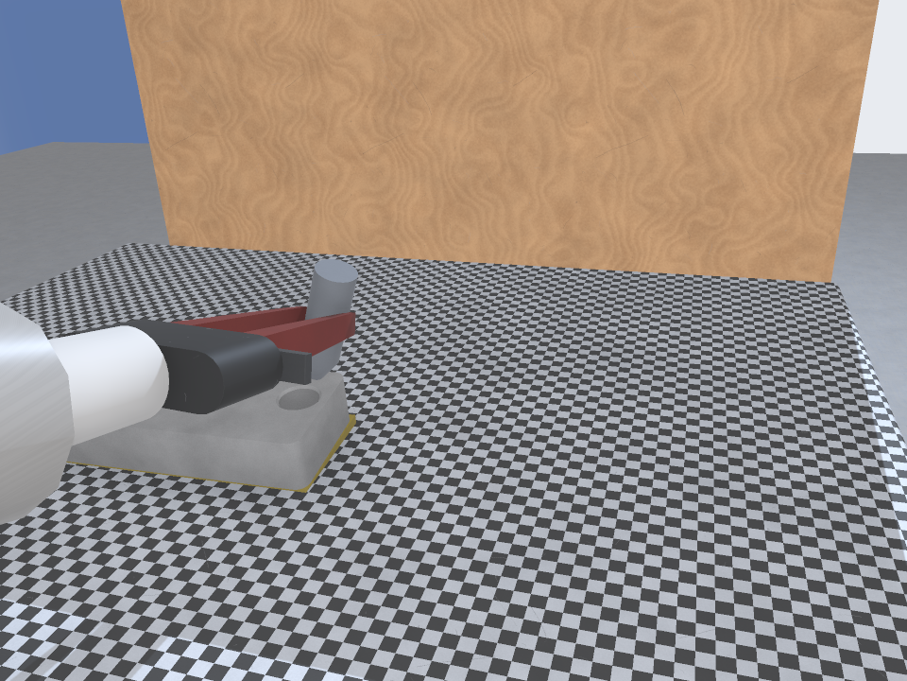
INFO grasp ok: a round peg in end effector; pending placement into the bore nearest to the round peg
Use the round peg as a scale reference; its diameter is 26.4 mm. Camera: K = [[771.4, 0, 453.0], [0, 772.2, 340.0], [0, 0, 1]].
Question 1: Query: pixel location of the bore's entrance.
(298, 397)

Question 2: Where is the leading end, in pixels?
(315, 375)

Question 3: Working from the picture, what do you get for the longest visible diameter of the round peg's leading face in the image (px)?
16 px

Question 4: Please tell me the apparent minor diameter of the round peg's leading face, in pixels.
9 px

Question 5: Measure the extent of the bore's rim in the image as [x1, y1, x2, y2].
[278, 386, 319, 408]

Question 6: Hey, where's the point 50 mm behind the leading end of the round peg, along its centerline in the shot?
(327, 312)

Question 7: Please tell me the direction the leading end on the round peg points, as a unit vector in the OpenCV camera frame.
[-0.25, 0.80, 0.55]

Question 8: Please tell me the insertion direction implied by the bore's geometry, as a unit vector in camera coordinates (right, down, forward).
[0.06, 0.87, 0.48]

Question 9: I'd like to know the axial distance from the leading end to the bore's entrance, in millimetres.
24 mm

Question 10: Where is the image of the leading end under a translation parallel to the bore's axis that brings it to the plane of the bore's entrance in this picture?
(320, 405)

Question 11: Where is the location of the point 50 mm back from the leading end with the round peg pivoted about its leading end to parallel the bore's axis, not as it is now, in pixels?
(303, 307)

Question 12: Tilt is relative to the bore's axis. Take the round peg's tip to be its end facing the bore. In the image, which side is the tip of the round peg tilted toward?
Left

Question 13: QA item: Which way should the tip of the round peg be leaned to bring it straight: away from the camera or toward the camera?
The tip should be leaned 10° toward the camera.

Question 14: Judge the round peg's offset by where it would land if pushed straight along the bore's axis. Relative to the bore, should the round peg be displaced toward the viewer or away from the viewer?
Away from the viewer

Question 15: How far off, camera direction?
15 mm too close to the camera.

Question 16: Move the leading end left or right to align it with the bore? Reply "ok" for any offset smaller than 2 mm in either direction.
left
